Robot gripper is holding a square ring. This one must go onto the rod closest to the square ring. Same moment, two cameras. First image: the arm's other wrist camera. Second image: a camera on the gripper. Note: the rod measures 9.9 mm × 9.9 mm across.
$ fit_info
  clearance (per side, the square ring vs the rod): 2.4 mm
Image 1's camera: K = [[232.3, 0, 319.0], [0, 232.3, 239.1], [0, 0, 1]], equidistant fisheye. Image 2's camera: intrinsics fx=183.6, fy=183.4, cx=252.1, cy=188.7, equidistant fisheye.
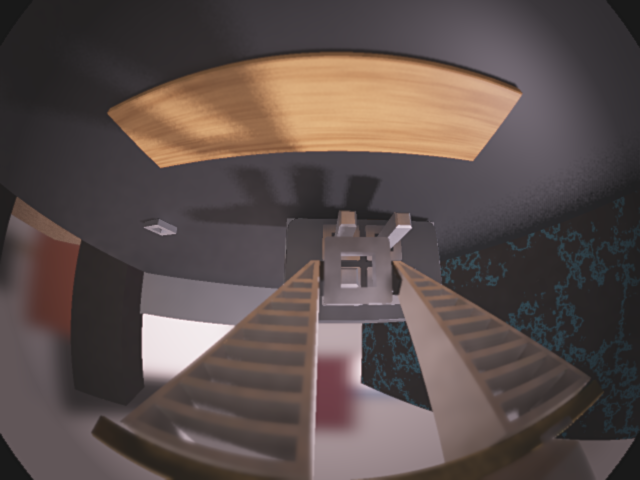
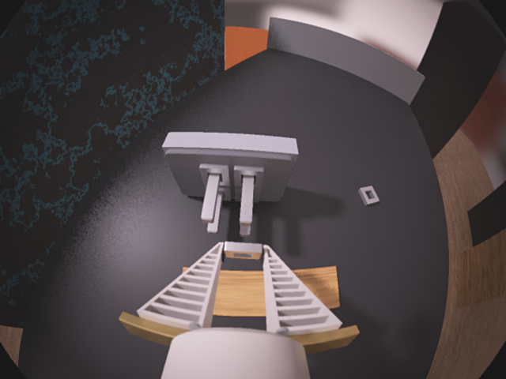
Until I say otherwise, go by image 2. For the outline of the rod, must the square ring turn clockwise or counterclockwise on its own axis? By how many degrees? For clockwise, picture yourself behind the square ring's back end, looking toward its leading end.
0°
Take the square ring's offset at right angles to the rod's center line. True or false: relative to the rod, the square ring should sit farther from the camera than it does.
True
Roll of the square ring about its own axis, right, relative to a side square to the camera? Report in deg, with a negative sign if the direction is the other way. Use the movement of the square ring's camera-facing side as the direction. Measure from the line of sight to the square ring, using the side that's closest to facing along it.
0
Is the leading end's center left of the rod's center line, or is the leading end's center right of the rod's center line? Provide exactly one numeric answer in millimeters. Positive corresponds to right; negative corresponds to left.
-0.7
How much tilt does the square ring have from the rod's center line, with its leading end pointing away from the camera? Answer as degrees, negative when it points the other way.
0
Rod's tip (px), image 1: (349, 276)
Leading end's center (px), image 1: (356, 272)
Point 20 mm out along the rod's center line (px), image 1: (354, 270)
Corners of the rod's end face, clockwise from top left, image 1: (342, 269), (356, 269), (356, 283), (342, 283)
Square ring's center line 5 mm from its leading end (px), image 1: (357, 270)
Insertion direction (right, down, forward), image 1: [0.01, 0.30, 0.95]
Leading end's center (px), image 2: (243, 247)
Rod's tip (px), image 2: (245, 224)
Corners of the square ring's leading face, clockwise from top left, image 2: (224, 241), (262, 243), (259, 251), (227, 249)
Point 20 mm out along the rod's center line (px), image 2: (244, 246)
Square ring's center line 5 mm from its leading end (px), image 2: (243, 253)
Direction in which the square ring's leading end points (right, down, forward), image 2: [0.04, -0.85, 0.53]
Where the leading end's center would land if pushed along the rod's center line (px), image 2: (244, 224)
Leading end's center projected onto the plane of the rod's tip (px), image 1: (350, 278)
